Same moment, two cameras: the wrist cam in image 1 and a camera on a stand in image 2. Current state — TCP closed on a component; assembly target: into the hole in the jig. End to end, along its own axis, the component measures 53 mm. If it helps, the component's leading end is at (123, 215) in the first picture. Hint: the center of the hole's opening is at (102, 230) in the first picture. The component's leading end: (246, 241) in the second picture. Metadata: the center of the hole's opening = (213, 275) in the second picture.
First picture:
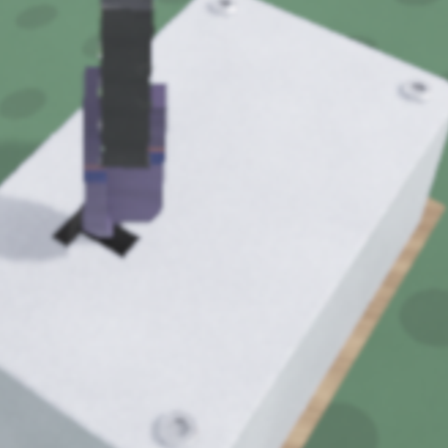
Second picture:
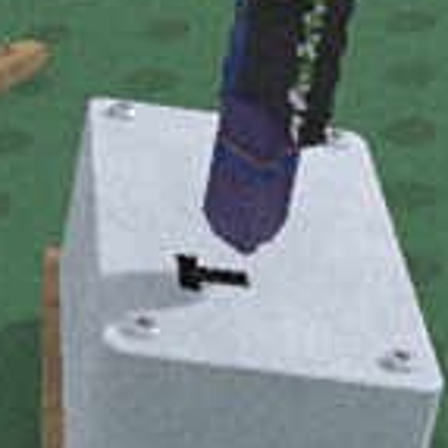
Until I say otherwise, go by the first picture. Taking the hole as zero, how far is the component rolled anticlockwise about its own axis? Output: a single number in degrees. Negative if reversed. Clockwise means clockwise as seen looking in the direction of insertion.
35
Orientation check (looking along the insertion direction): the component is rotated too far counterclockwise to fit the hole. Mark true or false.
True
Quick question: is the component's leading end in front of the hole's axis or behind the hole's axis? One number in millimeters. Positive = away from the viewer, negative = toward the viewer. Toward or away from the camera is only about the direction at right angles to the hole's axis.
-2.3
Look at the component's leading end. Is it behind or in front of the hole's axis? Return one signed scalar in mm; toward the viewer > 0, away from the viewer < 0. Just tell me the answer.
2.3
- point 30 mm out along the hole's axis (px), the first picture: (99, 65)
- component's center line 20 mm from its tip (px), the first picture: (125, 102)
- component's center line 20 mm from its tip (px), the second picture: (273, 109)
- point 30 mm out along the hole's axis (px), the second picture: (252, 79)
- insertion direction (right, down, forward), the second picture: [-0.16, 0.94, 0.30]
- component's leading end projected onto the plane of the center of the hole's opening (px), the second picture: (238, 279)
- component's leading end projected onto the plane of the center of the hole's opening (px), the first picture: (123, 244)
